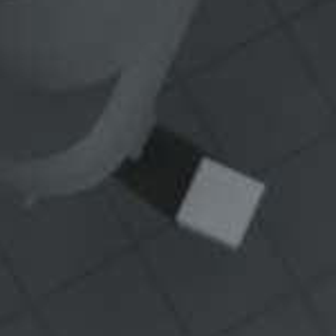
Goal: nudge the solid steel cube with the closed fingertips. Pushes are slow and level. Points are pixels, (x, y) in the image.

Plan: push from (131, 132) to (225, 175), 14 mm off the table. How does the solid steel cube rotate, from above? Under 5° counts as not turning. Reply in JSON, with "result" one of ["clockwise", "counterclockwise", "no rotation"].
{"result": "clockwise"}
